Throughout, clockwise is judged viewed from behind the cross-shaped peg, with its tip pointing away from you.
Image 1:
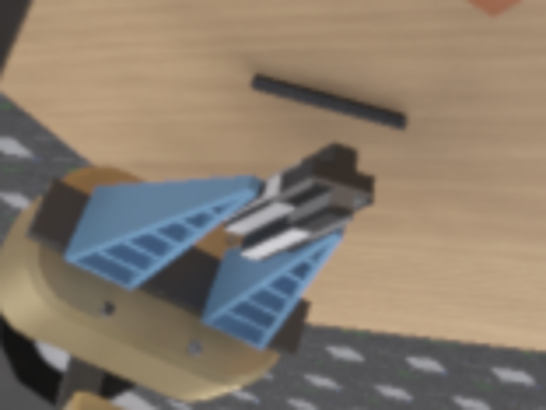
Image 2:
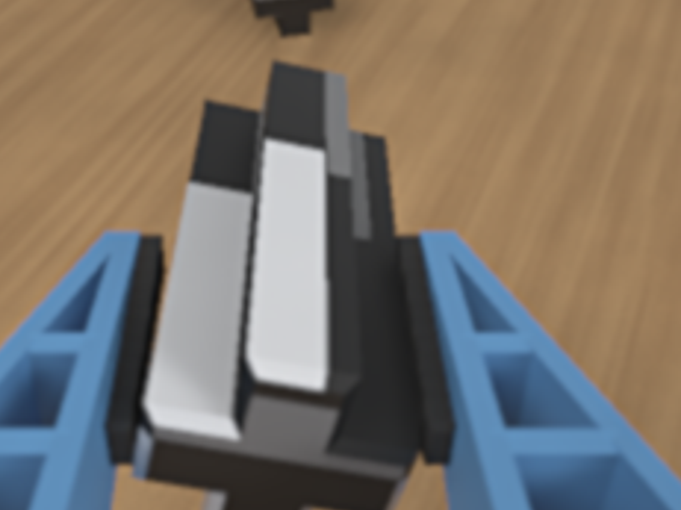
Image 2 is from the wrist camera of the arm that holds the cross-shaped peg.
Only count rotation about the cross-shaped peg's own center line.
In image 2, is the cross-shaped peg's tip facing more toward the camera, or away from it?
away
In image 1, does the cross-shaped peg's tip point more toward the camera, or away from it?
toward
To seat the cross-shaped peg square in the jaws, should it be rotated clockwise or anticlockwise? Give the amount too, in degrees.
anticlockwise, 12 degrees
